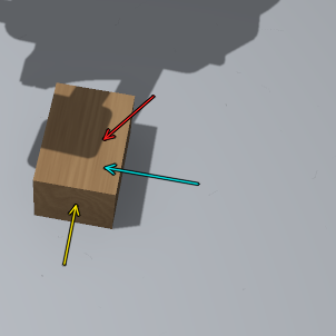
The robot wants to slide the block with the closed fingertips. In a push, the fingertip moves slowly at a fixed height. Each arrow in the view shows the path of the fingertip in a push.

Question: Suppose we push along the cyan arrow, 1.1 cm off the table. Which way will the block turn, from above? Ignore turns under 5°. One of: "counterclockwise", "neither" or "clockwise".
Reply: neither
